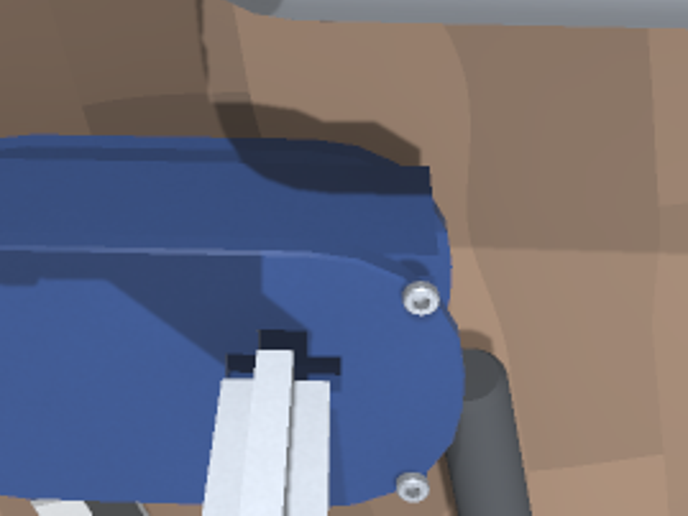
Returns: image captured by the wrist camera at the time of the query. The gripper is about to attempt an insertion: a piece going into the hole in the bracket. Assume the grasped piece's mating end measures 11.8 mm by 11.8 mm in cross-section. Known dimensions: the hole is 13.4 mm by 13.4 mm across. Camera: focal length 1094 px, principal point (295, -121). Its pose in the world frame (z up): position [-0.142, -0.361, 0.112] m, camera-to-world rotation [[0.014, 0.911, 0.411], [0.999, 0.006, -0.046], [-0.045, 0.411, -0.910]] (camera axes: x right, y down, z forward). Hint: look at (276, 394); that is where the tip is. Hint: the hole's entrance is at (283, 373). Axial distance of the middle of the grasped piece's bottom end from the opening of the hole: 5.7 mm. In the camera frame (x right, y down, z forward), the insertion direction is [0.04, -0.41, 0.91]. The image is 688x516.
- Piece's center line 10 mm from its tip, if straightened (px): (270, 477)
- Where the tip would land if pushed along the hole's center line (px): (279, 352)
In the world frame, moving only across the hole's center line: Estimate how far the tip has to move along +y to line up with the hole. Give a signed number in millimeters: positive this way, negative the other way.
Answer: 0.4
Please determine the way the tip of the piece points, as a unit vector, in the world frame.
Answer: [0.13, 0.00, -0.99]
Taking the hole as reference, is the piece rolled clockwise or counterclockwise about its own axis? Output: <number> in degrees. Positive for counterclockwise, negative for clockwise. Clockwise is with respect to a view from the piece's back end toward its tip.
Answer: 0
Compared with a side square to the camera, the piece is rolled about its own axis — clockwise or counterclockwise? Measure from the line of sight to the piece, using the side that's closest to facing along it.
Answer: Counterclockwise
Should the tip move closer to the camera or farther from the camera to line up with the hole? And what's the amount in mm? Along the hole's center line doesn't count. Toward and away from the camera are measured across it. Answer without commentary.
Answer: Farther, 3.1 mm
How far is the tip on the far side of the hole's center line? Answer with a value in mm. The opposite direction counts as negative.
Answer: -3.1
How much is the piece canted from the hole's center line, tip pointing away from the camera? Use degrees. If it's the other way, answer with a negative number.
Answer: 8
